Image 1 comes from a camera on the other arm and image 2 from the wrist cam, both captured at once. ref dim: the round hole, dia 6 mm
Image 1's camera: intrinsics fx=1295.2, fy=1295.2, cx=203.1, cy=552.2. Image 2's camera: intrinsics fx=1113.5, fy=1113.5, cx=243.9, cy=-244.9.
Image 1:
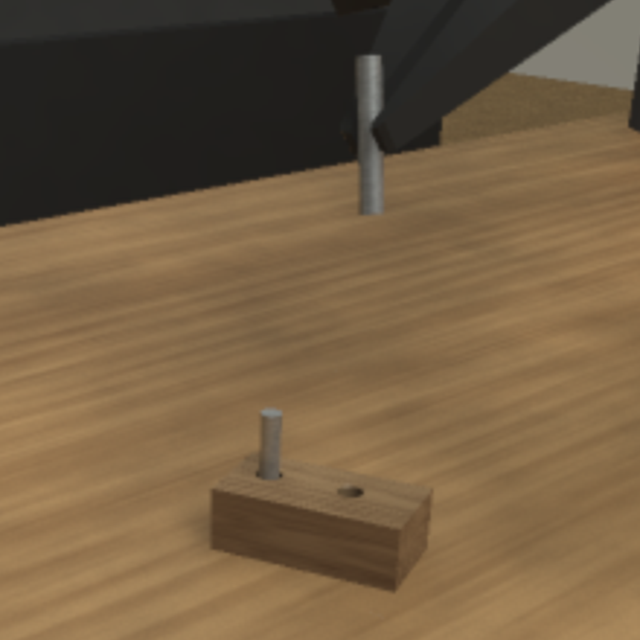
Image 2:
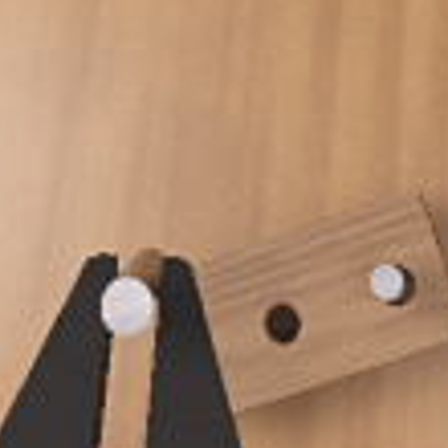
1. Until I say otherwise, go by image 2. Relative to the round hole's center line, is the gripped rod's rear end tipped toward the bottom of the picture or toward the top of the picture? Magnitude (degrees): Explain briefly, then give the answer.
Tip at (148, 269)
20 mm back along its center line: (135, 292)
If it were straight, that would be at (94, 260)
The difference has a component of 31.9 px toward the bottom of the picture
At about 10.65 px/mm, that's 31.9 / 10.65 = 3.0 mm
Its rear end leans asin(3.0 / 20) = 9° that way, so its tip points toward the top of the picture
Answer: 9° down
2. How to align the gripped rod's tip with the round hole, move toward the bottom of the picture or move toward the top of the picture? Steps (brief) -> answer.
Tip at (148, 269), round hole at (282, 323)
Gap along the axis ≈ 64.4 mm
Pushed straight in, it lands at (255, 287)
Its miss has a component of 36.8 px toward the top of the picture
Scale that way ≈ 6.61 px/mm
Offset = 36.8 / 6.61 = 5.6 mm
Answer: Down
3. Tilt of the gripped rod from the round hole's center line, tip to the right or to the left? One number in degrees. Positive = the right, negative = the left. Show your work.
Tip at (148, 269)
20 mm back along its center line: (135, 292)
If it were straight, that would be at (94, 260)
The difference has a component of 40.3 px to the right
At about 9.22 px/mm, that's 40.3 / 9.22 = 4.4 mm
Its rear end leans asin(4.4 / 20) = 13° that way, so its tip points to the left
Answer: -13
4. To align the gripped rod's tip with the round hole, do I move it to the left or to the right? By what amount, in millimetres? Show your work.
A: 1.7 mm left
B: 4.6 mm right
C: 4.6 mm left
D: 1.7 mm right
Tip at (148, 269), round hole at (282, 323)
Gap along the axis ≈ 64.4 mm
Pushed straight in, it lands at (255, 287)
Its miss has a component of 26.6 px to the left
Scale that way ≈ 5.82 px/mm
Offset = 26.6 / 5.82 = 4.6 mm
Answer: B
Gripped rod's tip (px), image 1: (372, 214)
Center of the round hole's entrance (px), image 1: (350, 491)
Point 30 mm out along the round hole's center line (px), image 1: (358, 366)
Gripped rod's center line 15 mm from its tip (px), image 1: (370, 136)
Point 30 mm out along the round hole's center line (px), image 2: (245, 322)
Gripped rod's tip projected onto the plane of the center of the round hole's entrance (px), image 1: (351, 504)
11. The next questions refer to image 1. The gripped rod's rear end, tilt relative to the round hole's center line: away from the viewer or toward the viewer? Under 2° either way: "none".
Away
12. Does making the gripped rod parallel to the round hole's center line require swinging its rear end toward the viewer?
Yes
